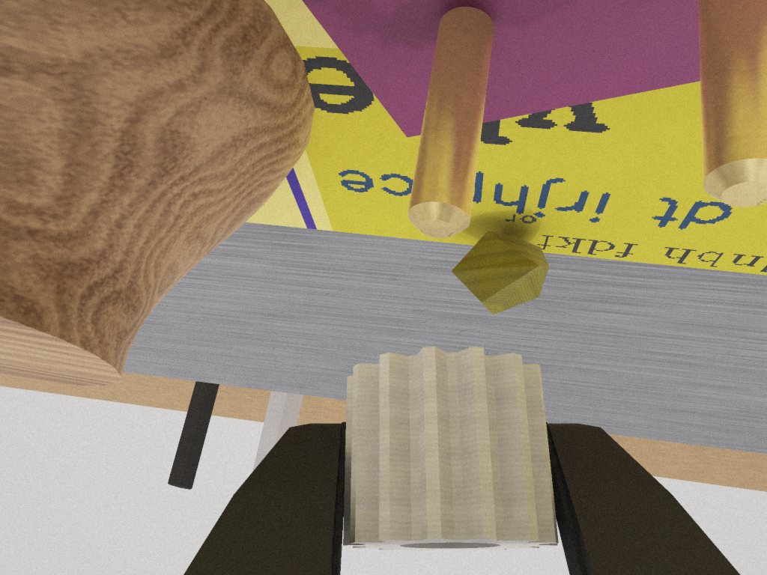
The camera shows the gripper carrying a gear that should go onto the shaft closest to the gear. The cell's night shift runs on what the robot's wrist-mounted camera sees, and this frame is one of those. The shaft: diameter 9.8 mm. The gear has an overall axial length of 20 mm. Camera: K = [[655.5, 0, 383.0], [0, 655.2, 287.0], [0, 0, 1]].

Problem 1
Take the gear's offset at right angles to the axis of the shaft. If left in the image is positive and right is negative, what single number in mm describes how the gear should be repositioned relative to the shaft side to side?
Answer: +3.7 mm
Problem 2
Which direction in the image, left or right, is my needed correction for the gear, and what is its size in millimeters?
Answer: Left, 3.7 mm
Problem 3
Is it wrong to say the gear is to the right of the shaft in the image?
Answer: No
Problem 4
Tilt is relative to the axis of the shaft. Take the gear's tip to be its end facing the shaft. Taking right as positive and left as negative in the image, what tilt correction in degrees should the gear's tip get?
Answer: 9°
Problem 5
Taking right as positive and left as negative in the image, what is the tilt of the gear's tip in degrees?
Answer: -9°
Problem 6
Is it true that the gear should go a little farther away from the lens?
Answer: Yes
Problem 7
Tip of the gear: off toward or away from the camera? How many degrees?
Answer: Away, 2°
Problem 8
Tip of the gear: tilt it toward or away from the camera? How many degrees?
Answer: Toward, 2°
